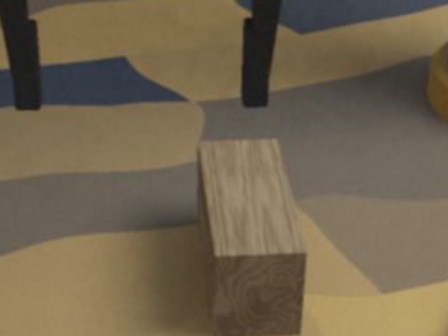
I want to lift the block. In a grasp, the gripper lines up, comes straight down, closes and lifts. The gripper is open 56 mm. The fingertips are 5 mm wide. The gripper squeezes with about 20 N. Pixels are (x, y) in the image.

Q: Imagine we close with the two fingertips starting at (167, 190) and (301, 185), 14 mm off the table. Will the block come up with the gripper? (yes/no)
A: yes
